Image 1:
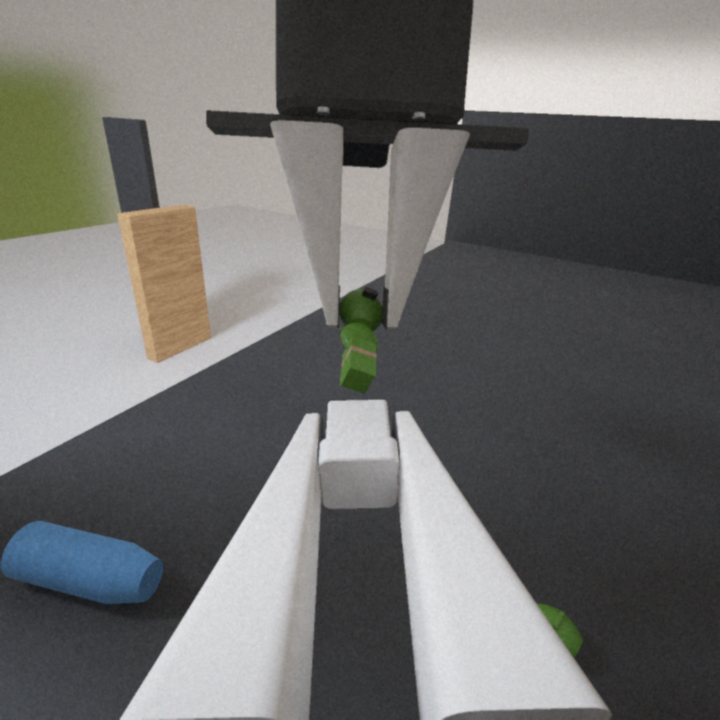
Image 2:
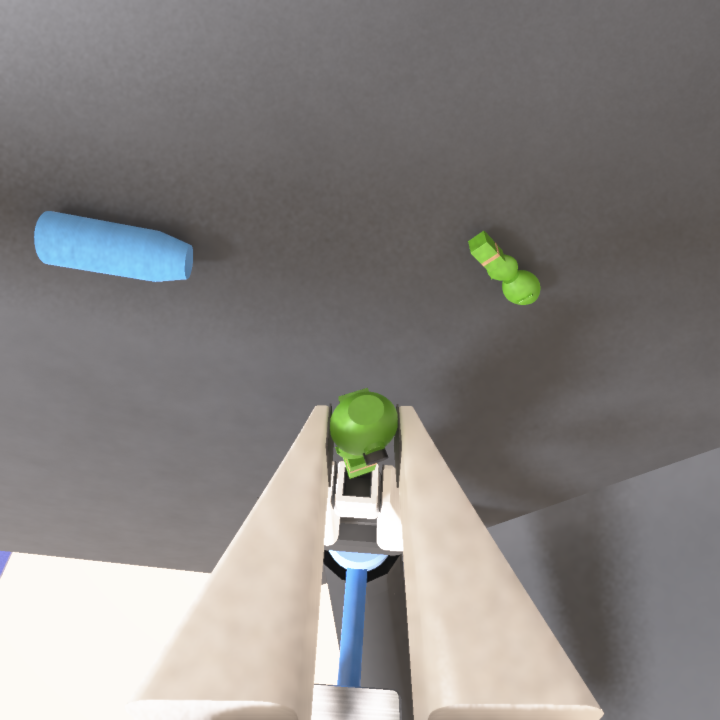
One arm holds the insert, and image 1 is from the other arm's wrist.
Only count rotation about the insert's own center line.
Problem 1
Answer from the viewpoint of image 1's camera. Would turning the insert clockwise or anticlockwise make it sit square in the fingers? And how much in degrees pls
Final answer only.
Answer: 19.7 degrees anticlockwise
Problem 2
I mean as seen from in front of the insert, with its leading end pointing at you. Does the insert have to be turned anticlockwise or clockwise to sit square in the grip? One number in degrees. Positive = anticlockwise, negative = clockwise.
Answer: 19.7
